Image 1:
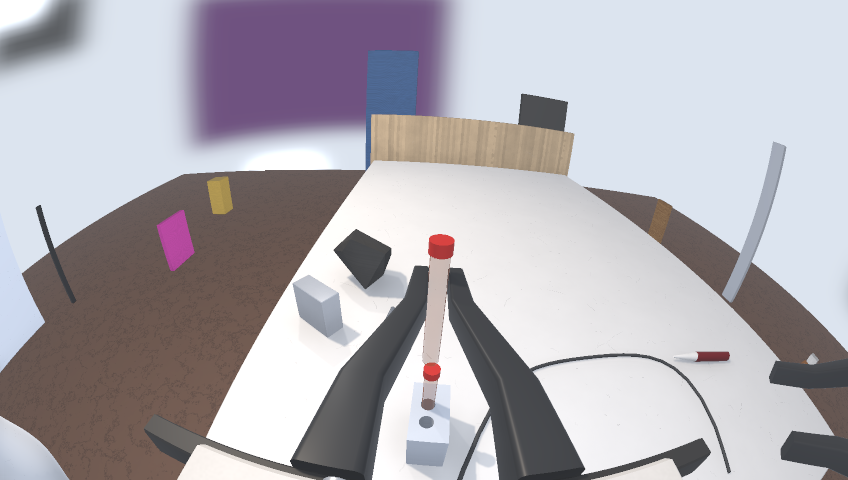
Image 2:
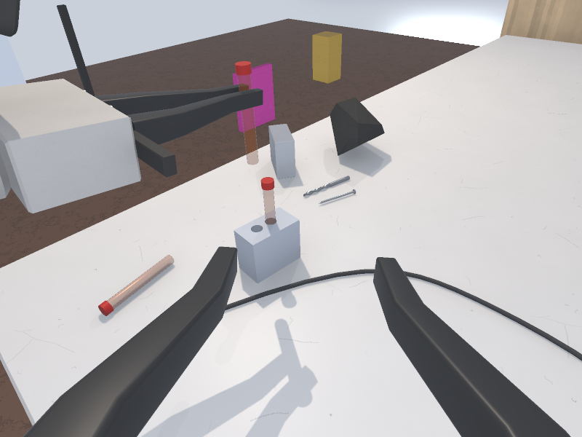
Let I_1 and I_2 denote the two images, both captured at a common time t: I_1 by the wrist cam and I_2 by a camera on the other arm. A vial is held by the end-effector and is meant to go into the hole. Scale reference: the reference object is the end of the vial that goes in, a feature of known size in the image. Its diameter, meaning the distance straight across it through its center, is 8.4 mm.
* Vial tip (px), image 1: (430, 360)
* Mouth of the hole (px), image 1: (426, 422)
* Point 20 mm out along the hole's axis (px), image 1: (428, 405)
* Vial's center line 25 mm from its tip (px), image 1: (433, 325)
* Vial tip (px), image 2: (252, 162)
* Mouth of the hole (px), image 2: (256, 228)
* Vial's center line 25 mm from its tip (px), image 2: (249, 129)
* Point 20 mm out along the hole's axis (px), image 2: (254, 207)
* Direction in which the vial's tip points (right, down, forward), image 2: [0.04, 0.81, 0.58]
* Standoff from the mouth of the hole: 57 mm
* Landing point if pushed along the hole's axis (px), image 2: (259, 225)
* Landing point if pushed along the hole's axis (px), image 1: (424, 416)

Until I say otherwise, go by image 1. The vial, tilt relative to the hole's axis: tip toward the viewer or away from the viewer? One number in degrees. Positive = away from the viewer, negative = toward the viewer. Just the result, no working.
0.0

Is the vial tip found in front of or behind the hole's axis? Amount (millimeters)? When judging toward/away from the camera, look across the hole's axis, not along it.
4 mm behind

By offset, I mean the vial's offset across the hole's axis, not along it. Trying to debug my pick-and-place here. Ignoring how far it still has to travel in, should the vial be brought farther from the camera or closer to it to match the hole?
Closer

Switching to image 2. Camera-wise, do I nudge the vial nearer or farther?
nearer

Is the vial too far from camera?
Yes
